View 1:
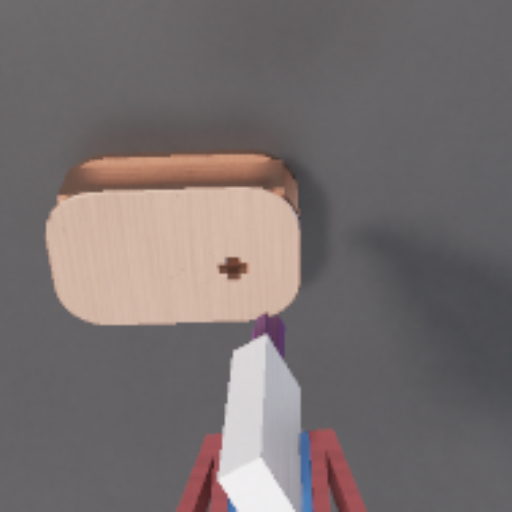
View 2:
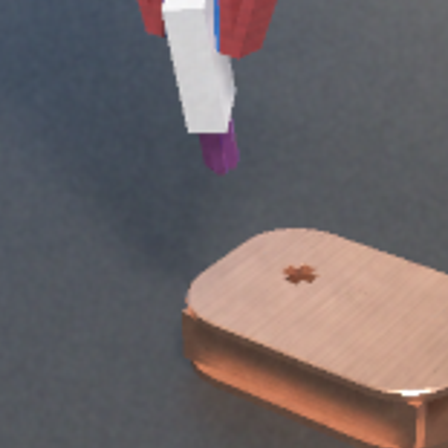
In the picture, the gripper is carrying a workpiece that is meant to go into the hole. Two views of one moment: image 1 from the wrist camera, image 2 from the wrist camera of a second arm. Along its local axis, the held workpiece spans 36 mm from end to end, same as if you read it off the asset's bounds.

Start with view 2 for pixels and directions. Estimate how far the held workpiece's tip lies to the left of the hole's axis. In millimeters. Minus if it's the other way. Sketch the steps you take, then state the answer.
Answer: Tip at x=223, y=167, hole at x=299, y=273
Gap along the axis ≈ 24.8 mm
Pushed straight in, it lands at x=226, y=286
Its miss has a component of 73.1 px left
Scale that way ≈ 5.38 px/mm
Offset = 73.1 / 5.38 = 13.6 mm
Final answer: 13.6
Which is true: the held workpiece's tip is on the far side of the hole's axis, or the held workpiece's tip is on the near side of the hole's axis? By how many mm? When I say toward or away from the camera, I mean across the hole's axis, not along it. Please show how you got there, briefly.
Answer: View 2: tip at x=223, y=167, hole at x=299, y=273
View 1: tip at x=268, y=322, hole at x=233, y=269
Let g be the gap along the axis, d the offset away from view 2's camera, and s the offset to the right in view 2
s ≈ -13.6 mm
In view 2 it looks 18.6 mm out along the axis: 0.85 g + 0.53 d + 0.02 s = 18.6
In view 1 it looks 7.3 mm across the axis (right is positive): 0.67 d - 0.74 s = 7.3
Solving: g = 24.8 mm, d = -4.1 mm
Final answer: Near side, 4.1 mm
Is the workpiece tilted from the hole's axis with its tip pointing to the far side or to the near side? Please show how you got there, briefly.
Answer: If it were straight, the workpiece would be seen about 62° from end-on
It's seen about 51° from end-on
Its back end leans 62 - 51 = 11° to the near side, so its tip points to the far side
Final answer: Far side
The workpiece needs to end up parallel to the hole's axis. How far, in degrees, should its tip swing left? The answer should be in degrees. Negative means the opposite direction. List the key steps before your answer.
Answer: Tip at x=223, y=167
30 mm back along its center line: x=194, y=23
If it were straight, that would be at x=218, y=4
The difference has a component of 22.4 px left
At about 6.2 px/mm, that's 22.4 / 6.2 = 3.6 mm
Its back end leans asin(3.6 / 30) = 7° that way, so its tip points right
Final answer: 7
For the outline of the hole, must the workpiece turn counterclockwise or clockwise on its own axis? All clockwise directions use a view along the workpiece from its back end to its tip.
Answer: Clockwise
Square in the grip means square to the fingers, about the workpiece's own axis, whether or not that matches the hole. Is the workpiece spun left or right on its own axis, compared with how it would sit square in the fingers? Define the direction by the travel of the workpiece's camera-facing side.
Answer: Right
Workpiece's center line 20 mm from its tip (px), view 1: x=265, y=405
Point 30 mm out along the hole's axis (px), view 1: x=224, y=394
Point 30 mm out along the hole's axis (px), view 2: x=300, y=129
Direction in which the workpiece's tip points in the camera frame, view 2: [0.09, 0.71, 0.70]
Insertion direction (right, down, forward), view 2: [-0.02, 0.84, 0.54]
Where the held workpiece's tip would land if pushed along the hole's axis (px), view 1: x=268, y=228
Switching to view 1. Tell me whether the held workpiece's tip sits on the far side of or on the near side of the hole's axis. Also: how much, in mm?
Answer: Near side, 11.9 mm
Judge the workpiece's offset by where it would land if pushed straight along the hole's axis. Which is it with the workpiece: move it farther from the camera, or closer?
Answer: Move it farther from the camera, 11.9 mm.
